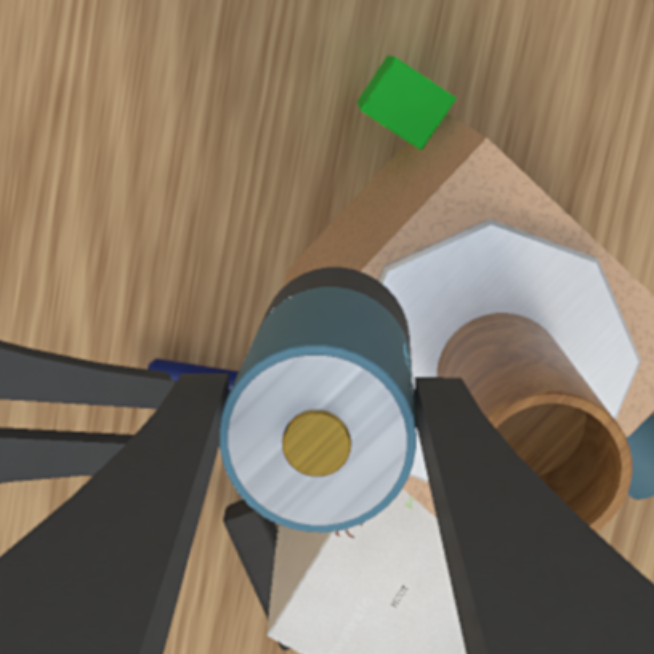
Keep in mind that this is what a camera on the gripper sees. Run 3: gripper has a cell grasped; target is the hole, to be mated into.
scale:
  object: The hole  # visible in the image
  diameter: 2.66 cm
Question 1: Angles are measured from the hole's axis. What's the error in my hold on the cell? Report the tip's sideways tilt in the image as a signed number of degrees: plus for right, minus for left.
3°

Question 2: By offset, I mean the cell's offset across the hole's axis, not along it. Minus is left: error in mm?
-29.5 mm

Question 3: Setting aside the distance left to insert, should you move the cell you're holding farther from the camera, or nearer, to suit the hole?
Farther
